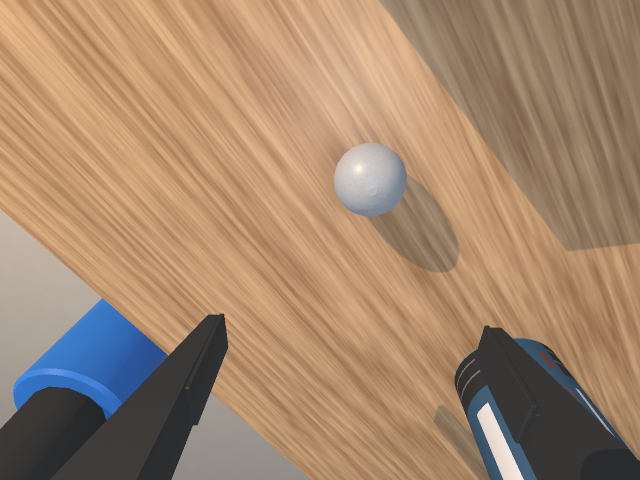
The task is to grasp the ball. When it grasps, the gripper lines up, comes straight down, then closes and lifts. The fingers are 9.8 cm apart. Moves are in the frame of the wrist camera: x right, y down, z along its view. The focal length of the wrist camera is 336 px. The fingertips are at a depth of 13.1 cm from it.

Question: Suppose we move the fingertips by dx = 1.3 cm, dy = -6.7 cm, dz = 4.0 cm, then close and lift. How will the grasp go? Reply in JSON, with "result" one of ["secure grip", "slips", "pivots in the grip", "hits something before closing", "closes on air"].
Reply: {"result": "secure grip"}
